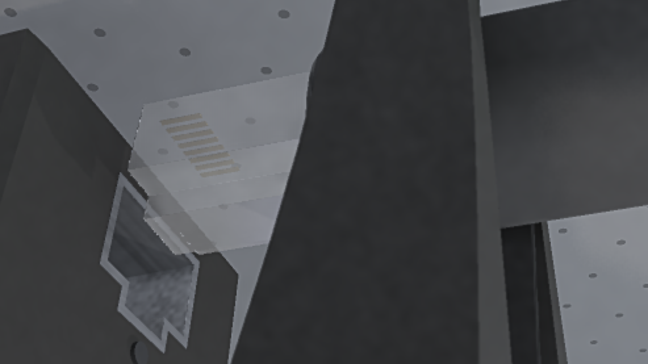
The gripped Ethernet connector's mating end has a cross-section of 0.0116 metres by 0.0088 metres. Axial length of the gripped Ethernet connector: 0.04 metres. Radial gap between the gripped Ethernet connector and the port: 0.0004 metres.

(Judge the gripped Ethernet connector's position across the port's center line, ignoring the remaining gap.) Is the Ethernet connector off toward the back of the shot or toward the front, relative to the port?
Toward the front
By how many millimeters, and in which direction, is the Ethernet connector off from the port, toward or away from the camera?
2 mm toward the camera
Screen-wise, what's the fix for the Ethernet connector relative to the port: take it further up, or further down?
Take it further down on the screen.
